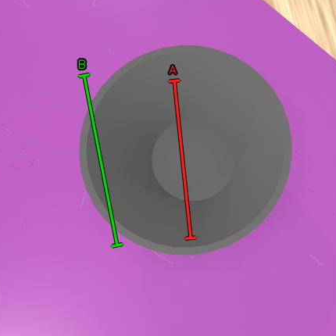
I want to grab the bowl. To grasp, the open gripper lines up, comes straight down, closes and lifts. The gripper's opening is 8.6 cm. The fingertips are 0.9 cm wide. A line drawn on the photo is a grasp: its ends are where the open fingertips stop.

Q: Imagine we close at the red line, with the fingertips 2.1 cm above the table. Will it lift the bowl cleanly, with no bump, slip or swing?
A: No
